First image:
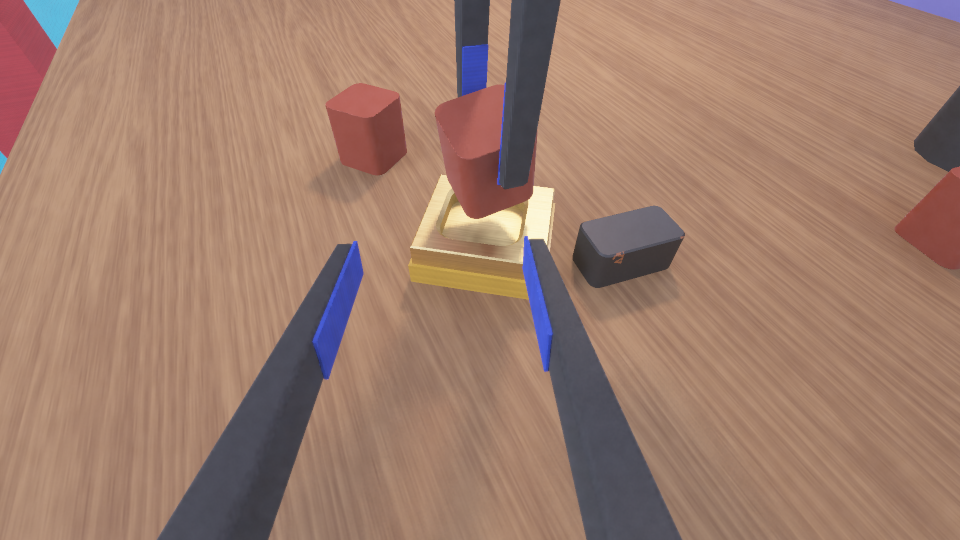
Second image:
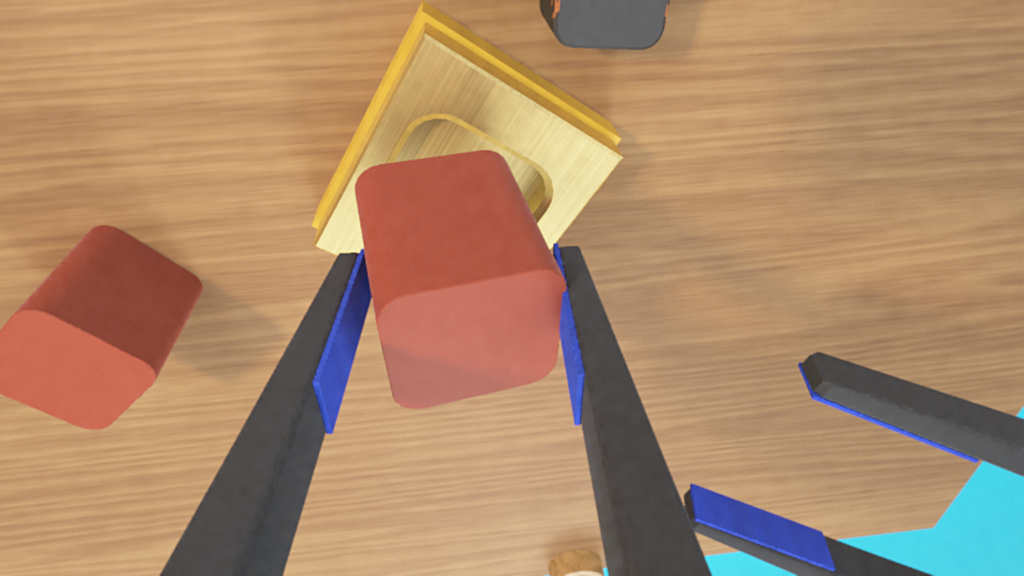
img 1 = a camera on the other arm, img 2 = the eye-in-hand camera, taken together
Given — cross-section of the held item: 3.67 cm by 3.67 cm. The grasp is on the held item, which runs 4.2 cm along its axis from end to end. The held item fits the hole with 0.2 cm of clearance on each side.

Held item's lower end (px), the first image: [489, 183]
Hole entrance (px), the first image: [483, 212]
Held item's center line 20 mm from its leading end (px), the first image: [487, 155]
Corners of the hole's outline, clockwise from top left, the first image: [454, 184], [526, 193], [516, 245], [435, 234]
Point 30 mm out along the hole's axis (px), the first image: [484, 164]
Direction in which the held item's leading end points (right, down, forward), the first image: [0.06, 0.48, 0.88]
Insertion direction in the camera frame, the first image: [-0.01, 0.66, 0.75]
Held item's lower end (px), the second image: [437, 219]
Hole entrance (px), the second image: [456, 208]
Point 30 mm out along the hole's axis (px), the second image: [459, 271]
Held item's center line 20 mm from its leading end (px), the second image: [453, 273]
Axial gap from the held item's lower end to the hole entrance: 14.0 mm
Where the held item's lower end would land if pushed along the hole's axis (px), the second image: [437, 192]
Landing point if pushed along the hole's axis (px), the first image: [488, 205]
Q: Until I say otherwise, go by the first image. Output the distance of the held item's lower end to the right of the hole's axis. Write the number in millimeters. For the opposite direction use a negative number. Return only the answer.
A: 2.6
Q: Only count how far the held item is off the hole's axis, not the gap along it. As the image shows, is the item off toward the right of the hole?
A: Yes
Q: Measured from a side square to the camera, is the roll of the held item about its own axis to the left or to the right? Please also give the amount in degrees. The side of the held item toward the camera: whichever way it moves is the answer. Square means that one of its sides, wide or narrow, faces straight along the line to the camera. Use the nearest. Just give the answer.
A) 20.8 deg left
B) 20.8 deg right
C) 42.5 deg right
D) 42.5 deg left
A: B
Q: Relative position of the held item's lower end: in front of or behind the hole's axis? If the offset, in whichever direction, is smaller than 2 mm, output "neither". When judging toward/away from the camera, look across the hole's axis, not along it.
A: Behind
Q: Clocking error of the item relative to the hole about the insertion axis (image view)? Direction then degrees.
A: CCW 33.6 deg
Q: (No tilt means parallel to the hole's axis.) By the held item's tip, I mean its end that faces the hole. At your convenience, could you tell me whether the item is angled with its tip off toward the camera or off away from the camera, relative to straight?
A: Away
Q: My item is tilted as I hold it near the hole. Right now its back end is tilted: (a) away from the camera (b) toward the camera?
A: b
